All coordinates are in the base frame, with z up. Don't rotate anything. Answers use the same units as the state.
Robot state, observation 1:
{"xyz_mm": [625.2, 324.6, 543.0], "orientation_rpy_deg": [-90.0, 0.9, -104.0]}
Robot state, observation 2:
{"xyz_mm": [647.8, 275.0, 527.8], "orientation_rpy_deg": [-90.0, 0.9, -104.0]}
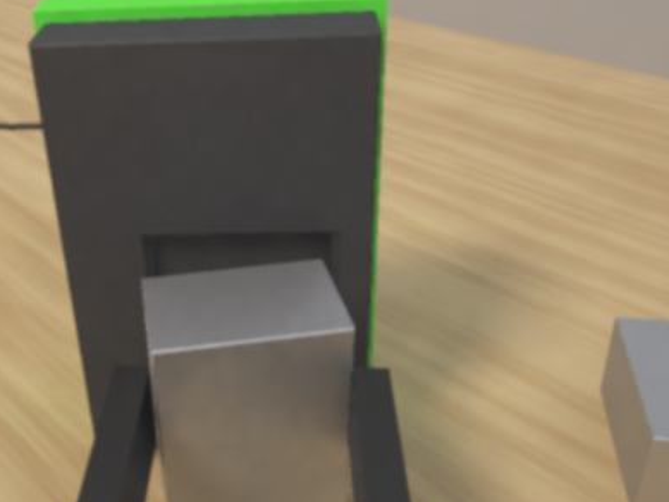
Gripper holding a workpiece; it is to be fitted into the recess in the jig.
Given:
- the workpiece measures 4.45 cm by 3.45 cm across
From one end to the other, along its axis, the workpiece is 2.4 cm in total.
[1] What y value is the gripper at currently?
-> 275.0 mm

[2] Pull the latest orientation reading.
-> [-90.0, 0.9, -104.0]

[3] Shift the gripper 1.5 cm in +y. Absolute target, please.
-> [647.8, 290.0, 527.8]

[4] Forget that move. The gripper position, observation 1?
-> [625.2, 324.6, 543.0]
